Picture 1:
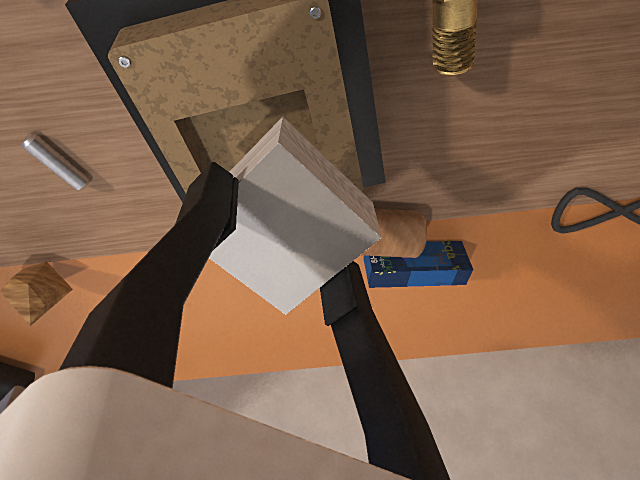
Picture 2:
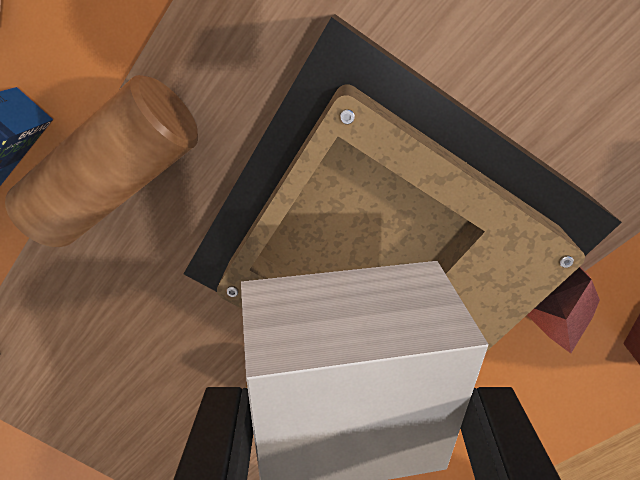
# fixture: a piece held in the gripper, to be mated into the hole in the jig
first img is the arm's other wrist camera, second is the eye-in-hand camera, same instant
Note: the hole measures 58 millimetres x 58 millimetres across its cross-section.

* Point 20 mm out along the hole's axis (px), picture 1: (258, 185)

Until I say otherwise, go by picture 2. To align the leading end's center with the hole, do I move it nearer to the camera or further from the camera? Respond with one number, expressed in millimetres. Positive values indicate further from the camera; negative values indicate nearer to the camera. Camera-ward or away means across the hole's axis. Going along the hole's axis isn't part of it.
-9.9

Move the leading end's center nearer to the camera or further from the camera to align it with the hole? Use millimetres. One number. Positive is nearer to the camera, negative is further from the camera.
9.9
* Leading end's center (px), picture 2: (338, 338)

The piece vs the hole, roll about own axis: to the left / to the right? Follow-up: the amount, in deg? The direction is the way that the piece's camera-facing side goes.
32° left
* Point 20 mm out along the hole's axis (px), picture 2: (363, 283)
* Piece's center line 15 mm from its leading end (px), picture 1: (284, 219)
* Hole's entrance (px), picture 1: (258, 158)

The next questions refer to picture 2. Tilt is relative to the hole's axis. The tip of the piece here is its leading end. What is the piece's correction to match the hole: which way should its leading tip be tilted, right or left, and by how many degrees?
Right, 14 degrees
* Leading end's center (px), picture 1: (286, 202)
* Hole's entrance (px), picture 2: (362, 251)
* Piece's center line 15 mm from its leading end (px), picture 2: (350, 381)

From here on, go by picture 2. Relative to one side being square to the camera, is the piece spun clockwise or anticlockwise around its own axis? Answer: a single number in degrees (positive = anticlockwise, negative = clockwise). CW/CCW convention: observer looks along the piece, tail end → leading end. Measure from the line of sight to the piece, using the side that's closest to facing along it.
-12
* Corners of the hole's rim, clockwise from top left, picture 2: (337, 136), (485, 231), (381, 343), (249, 270)
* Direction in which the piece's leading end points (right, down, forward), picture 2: [-0.17, -0.58, 0.80]

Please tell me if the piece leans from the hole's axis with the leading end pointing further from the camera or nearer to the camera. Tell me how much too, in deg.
9° nearer
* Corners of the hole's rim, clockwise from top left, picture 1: (173, 120), (303, 89), (330, 190), (222, 214)

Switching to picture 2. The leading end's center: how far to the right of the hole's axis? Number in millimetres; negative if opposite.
-7.1

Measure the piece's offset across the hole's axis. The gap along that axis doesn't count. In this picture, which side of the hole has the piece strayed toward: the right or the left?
It has strayed toward the left.
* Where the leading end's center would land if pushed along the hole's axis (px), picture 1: (283, 153)
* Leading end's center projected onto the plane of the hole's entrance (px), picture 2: (341, 275)
